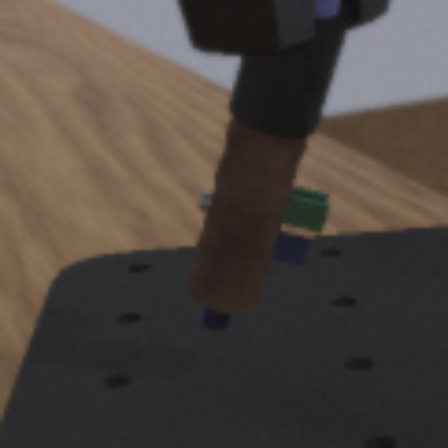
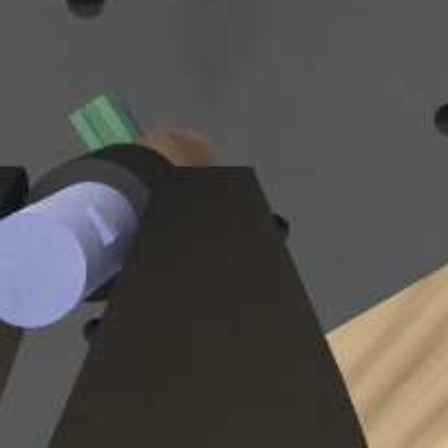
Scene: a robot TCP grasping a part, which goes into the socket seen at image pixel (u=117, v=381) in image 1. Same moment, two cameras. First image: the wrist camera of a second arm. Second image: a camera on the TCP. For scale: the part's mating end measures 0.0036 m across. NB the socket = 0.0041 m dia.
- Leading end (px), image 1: (213, 323)
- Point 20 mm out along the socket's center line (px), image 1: (100, 238)
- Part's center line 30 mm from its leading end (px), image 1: (273, 115)
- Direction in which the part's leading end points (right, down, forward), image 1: [-0.20, 0.78, 0.59]
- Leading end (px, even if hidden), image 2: (181, 171)
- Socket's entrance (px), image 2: (271, 229)
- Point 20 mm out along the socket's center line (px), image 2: (253, 330)
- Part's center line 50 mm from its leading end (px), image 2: (70, 243)
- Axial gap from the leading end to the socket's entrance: 7.0 mm
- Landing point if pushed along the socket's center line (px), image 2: (190, 141)
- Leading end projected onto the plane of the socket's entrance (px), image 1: (217, 371)
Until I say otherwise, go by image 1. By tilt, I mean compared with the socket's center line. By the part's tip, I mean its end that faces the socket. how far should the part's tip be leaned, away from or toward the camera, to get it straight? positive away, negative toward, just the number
-13°
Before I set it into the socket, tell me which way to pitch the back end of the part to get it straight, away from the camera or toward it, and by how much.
Away from the camera by 13°
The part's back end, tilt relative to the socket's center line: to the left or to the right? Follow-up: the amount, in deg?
Right, 17 degrees
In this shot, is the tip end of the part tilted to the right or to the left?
It's tilted to the left.
